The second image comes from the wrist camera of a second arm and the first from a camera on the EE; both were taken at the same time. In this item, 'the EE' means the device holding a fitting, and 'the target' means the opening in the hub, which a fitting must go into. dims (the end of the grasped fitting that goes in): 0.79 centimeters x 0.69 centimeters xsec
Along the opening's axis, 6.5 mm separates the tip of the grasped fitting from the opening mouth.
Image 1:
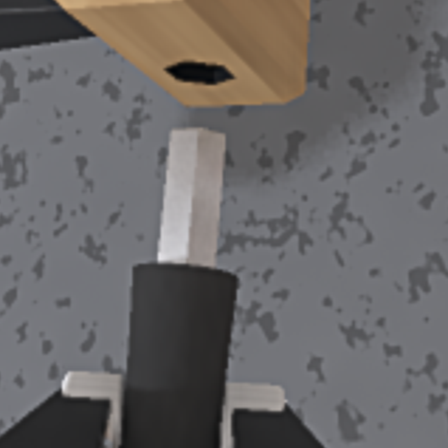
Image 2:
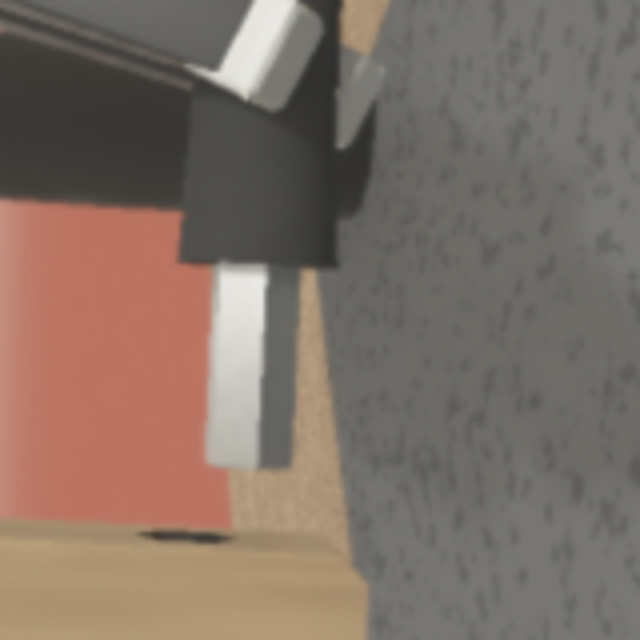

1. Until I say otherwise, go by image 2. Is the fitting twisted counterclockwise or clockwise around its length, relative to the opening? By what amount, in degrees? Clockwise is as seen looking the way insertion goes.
Clockwise, 23 deg

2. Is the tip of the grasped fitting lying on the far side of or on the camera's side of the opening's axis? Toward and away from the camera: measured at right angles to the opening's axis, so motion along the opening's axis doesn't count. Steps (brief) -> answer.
Image 2: leading end at (248, 466), opening at (186, 536)
Image 1: leading end at (198, 135), opening at (199, 73)
Let g be the gap along the axis, d the offset away from image 2's camera, and s the offset to the right in image 2
s ≈ 5.1 mm
In image 2 it looks 6.2 mm out along the axis: 0.99 g + 0.13 d = 6.2
In image 1 it looks 0.6 mm across the axis (right is positive): 0.93 d + 0.37 s = 0.6
Solving: g = 6.4 mm, d = -1.4 mm
Answer: Camera's side

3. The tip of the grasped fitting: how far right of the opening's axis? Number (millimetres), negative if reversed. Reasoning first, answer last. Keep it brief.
Leading end at (248, 466), opening at (186, 536)
Gap along the axis ≈ 6.5 mm
Pushed straight in, it lands at (244, 541)
Its miss has a component of 58.8 px right
Scale that way ≈ 11.65 px/mm
Offset = 58.8 / 11.65 = 5.0 mm
Answer: 5.0
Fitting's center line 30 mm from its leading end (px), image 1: (175, 384)
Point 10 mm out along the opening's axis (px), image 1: (192, 151)
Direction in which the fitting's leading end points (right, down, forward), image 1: [0.10, -0.94, 0.34]
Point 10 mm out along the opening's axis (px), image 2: (191, 421)
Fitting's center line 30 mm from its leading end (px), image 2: (264, 116)
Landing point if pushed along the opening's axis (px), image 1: (202, 87)
